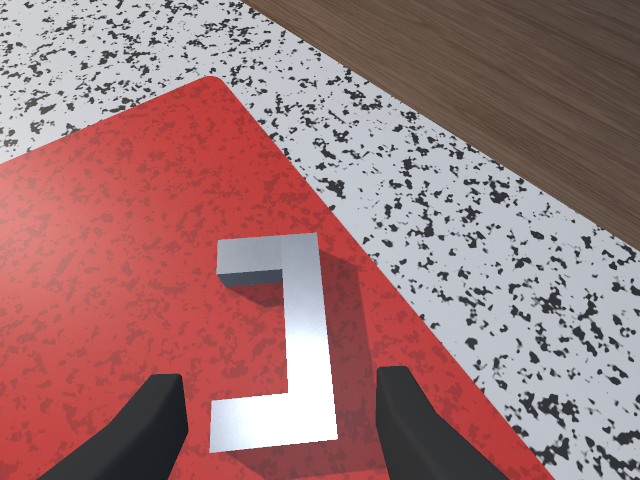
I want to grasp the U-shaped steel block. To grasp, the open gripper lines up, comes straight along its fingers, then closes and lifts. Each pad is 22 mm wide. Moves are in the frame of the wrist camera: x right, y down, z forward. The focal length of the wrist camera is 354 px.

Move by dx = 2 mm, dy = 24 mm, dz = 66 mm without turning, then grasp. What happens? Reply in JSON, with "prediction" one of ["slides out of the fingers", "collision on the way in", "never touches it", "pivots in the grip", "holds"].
{"prediction": "collision on the way in"}
